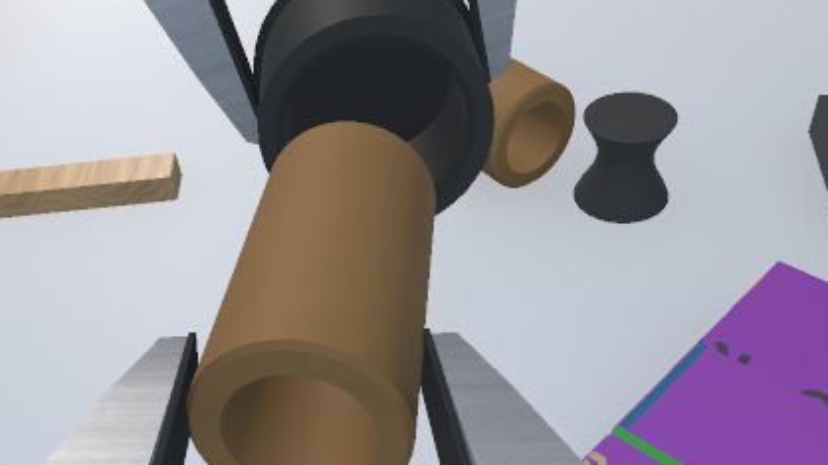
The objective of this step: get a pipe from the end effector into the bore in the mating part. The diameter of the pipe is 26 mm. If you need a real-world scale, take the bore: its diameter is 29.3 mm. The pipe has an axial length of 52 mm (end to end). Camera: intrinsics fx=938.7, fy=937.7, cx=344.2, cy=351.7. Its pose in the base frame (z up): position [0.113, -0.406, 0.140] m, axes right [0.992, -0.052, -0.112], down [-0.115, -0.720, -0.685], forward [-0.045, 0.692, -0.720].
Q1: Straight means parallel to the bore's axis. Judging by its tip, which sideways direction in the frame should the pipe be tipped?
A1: Left
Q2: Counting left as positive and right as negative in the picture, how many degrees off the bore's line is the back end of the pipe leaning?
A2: 9°
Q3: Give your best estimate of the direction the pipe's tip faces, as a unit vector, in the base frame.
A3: [0.15, 0.98, -0.14]
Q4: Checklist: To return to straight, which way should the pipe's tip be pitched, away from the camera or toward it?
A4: The tip should be pitched 2° toward the camera.
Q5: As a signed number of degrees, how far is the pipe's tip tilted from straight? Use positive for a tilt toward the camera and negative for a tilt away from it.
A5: -2°
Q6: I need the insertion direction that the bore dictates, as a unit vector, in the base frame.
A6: [0.00, 0.99, -0.11]
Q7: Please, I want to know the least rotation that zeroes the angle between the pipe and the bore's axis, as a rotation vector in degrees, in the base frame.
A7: [2, 1, 9]
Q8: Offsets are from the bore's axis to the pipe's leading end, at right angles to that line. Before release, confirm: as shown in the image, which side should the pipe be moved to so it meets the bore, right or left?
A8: Right
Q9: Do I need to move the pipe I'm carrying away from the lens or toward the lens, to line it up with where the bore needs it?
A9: I need to move it toward the lens.
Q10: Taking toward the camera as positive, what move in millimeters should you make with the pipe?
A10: 5 mm
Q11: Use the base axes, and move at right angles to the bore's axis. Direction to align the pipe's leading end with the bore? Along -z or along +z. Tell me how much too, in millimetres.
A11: 5 mm +z
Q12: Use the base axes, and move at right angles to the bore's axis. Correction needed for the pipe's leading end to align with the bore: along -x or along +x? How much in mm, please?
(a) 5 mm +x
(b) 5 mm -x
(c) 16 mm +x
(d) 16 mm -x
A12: a
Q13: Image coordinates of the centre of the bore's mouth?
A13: [376, 132]
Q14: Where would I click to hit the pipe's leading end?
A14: [351, 200]
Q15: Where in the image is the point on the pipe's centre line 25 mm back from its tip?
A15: [329, 293]
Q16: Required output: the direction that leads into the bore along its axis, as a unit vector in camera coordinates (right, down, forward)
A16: [-0.04, -0.64, 0.76]
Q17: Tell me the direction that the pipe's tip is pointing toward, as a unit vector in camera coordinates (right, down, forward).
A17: [0.12, -0.63, 0.77]
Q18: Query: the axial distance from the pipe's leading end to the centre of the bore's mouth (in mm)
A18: 11
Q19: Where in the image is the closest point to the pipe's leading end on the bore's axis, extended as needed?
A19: [381, 167]
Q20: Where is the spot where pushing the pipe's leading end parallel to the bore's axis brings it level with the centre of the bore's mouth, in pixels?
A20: [347, 164]
